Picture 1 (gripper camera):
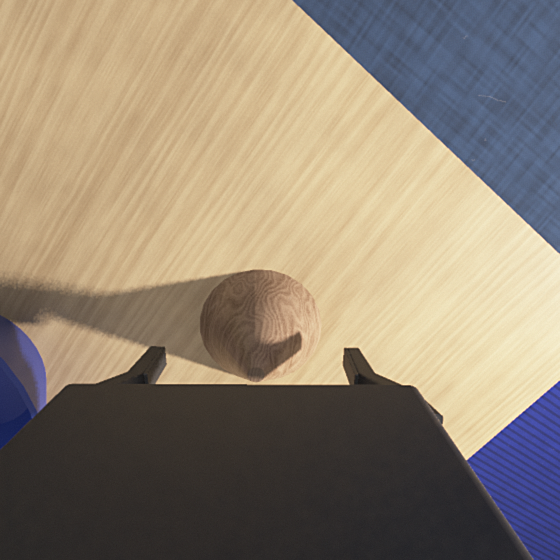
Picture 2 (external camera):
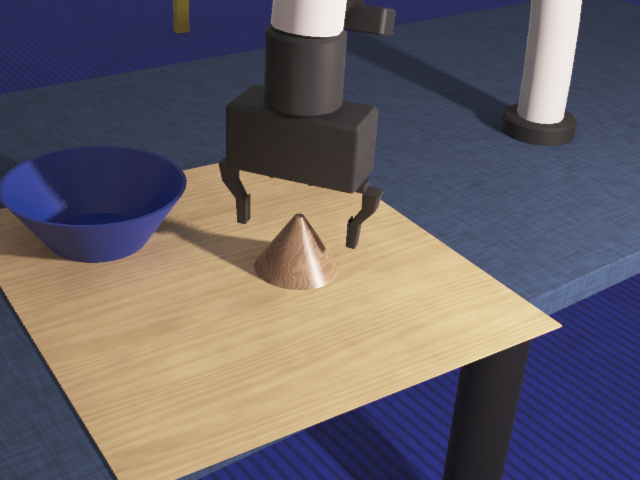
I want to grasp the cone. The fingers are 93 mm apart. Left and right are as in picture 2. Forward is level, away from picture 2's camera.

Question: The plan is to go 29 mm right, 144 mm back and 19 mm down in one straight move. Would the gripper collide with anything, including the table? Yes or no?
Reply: No
